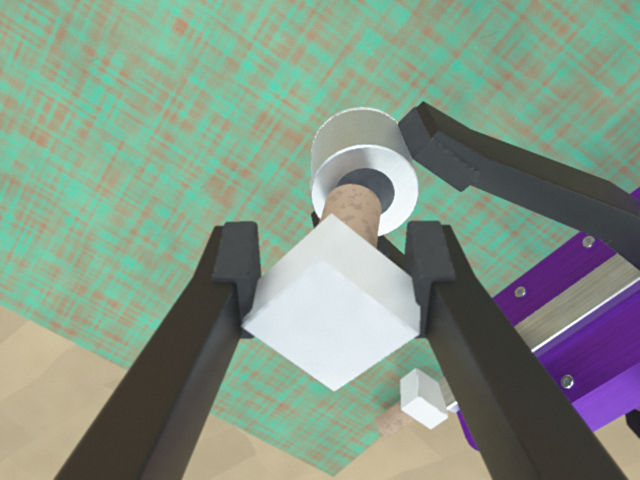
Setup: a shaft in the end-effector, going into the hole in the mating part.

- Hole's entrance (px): (364, 194)
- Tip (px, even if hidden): (353, 206)
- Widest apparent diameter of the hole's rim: 61 px
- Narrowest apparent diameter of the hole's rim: 51 px
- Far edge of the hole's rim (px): (366, 219)
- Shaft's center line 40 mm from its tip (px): (332, 306)
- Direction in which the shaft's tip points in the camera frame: [0.16, -0.58, 0.80]
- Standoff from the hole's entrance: 2.5 mm
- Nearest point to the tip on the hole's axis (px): (365, 199)
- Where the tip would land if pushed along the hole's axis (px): (352, 201)
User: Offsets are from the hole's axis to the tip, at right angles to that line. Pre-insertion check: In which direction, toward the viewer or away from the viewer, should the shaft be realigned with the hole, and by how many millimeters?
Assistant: Toward the viewer, 1.8 mm
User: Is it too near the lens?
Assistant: No
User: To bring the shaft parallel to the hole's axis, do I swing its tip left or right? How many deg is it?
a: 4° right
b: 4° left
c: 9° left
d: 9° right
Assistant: c
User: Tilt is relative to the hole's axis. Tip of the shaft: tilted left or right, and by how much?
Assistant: Right by 9°
